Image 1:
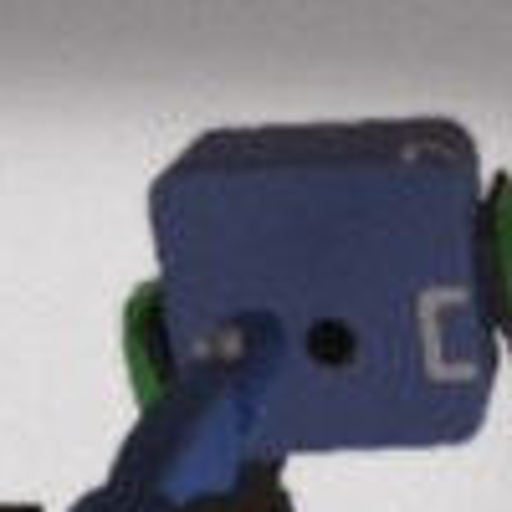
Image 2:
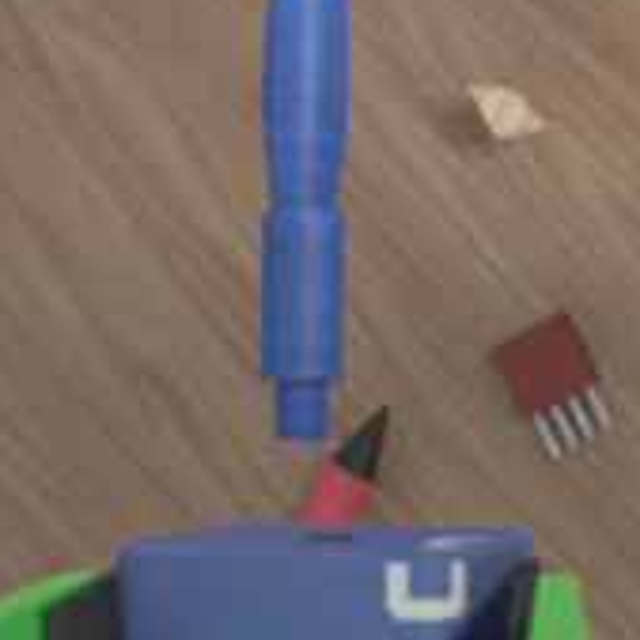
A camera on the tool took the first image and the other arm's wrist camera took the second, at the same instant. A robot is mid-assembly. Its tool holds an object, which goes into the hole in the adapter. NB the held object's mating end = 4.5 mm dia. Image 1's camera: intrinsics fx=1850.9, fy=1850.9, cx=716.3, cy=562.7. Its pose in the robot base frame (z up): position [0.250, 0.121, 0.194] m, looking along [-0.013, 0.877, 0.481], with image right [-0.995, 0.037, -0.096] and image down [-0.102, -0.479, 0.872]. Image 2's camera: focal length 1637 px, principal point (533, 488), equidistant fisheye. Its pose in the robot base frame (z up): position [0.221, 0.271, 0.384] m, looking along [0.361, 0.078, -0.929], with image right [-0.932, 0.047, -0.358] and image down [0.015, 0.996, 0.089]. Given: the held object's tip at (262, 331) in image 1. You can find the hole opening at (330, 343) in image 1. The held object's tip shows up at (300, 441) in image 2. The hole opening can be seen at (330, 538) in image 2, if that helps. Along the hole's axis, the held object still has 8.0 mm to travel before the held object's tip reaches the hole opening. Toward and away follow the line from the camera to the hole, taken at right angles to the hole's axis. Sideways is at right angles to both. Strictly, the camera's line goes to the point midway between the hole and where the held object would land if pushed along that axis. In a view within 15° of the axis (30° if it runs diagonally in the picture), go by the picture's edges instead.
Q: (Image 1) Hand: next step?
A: Move the object 5.9 mm right and 0.9 mm to the far side. Then guide it straight in.

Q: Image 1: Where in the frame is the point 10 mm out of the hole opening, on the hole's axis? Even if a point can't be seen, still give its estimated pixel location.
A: (311, 380)

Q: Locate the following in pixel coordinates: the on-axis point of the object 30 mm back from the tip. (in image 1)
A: (180, 462)

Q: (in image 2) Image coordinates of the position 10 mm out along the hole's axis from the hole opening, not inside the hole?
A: (330, 418)

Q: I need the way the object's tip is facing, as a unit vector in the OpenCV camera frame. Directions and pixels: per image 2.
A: [-0.01, 1.00, 0.05]

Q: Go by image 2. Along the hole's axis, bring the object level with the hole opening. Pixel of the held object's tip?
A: (300, 533)

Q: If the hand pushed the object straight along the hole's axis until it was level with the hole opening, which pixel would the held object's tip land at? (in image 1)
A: (279, 303)
